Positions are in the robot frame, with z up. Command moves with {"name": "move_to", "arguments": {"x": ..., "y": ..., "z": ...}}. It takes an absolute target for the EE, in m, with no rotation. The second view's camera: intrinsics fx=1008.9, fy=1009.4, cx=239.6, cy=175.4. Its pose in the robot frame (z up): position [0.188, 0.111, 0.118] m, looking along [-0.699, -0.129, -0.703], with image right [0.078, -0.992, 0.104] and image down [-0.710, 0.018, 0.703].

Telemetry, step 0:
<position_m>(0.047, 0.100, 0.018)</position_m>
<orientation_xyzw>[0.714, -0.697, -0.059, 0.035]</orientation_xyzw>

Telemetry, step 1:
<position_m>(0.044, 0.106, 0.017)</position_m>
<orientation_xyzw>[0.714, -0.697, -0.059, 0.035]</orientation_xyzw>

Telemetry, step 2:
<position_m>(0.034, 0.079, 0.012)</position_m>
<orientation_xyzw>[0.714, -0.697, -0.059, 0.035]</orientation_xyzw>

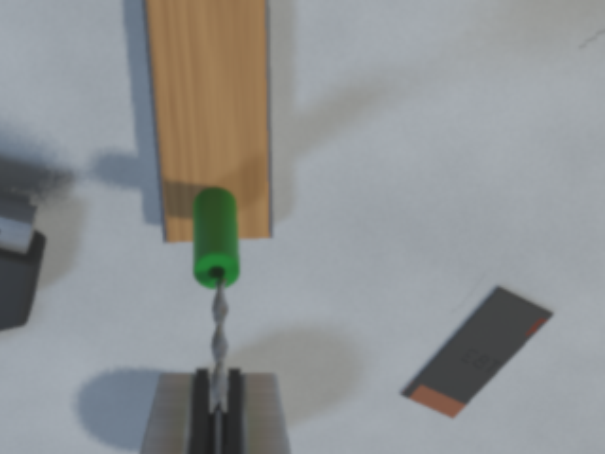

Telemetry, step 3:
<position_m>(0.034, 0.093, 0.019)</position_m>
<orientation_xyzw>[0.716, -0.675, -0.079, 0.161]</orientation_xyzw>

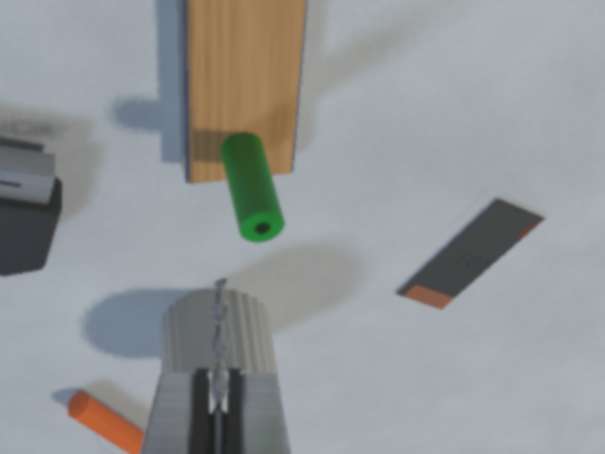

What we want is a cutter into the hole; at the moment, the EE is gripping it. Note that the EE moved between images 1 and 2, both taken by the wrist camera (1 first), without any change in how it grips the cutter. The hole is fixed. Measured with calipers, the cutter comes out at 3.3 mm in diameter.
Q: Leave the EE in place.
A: {"name": "move_to", "arguments": {"x": 0.034, "y": 0.093, "z": 0.019}}
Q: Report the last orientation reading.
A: [0.716, -0.675, -0.079, 0.161]
